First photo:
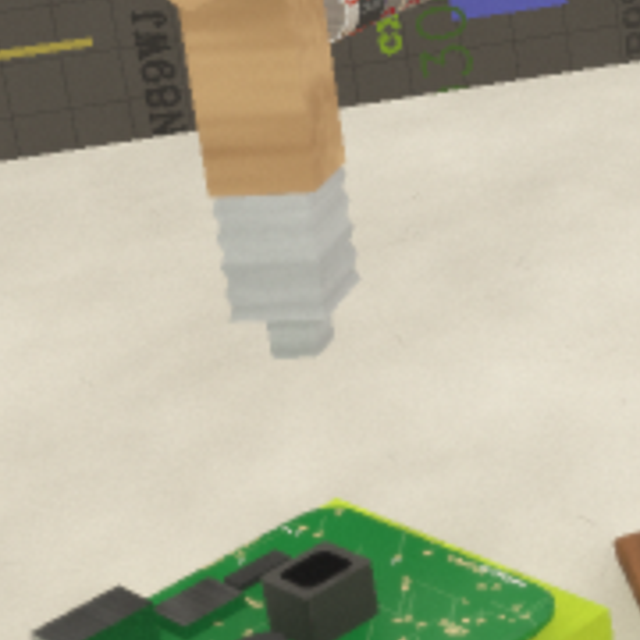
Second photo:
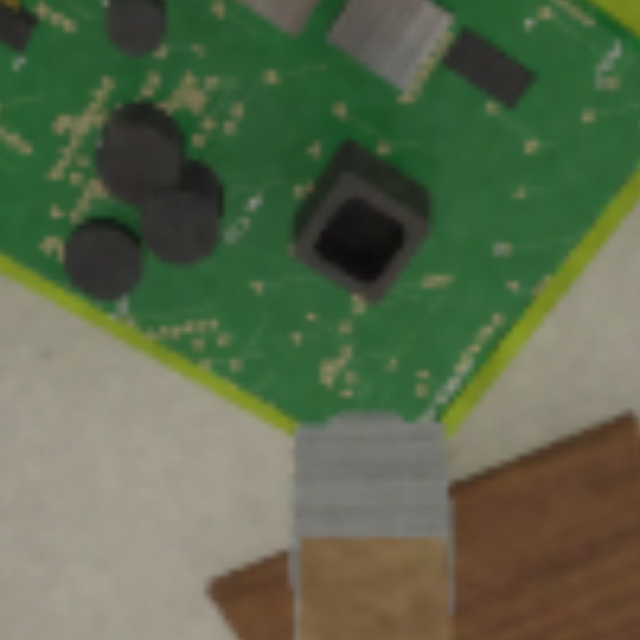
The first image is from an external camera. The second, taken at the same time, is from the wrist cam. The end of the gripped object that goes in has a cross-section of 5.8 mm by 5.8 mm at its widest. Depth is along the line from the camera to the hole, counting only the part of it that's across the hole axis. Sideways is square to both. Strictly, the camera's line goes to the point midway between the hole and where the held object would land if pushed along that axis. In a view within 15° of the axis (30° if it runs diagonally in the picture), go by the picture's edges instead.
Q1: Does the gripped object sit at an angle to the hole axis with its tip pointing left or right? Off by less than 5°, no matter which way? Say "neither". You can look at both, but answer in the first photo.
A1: neither
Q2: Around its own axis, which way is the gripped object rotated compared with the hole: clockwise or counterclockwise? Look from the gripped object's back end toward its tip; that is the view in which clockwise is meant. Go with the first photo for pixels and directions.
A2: Counterclockwise
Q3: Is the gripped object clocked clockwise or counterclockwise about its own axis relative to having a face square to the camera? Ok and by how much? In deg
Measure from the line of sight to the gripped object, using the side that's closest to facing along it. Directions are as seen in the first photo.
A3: Can't tell exactly from this view: somewhere between 29.0° clockwise and 2.0° counterclockwise. A closer look or another angle would help.
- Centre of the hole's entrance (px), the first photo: [315, 569]
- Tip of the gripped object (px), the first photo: [303, 347]
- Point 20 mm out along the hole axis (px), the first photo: [288, 413]
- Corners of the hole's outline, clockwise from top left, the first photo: [274, 575], [322, 548], [357, 563], [309, 591]
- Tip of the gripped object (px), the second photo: [367, 444]
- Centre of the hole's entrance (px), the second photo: [361, 241]
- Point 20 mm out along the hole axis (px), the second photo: [360, 360]
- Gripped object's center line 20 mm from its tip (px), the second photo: [372, 606]
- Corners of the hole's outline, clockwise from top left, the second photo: [349, 190], [414, 230], [371, 289], [308, 251]
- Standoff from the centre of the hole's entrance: 27.7 mm
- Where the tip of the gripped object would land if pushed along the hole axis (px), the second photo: [368, 270]
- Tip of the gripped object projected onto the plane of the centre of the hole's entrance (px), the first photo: [340, 565]
